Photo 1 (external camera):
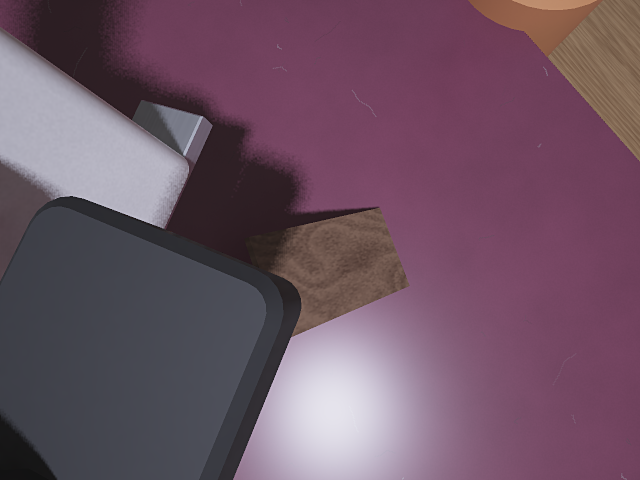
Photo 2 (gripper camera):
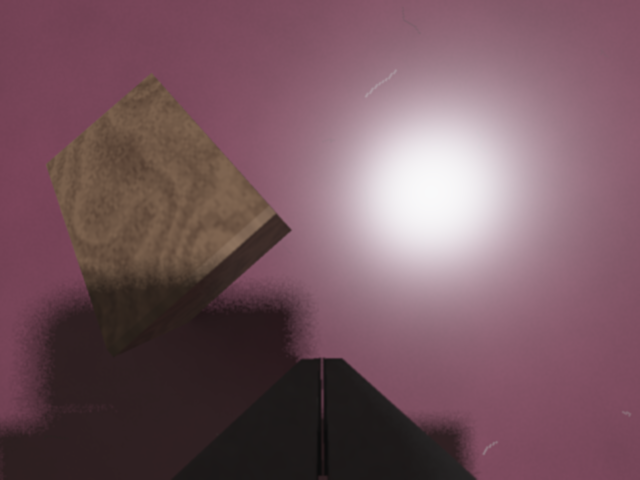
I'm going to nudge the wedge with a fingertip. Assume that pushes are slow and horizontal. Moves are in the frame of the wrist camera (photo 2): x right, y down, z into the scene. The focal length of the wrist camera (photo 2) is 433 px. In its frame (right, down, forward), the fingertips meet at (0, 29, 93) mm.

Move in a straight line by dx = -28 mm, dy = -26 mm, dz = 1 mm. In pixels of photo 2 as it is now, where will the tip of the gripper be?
(192, 254)

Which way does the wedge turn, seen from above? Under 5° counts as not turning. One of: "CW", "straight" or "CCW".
straight

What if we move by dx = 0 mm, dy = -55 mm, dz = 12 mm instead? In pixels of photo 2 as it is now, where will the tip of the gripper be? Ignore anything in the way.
(321, 135)

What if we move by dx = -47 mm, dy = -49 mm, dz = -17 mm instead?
(57, 129)
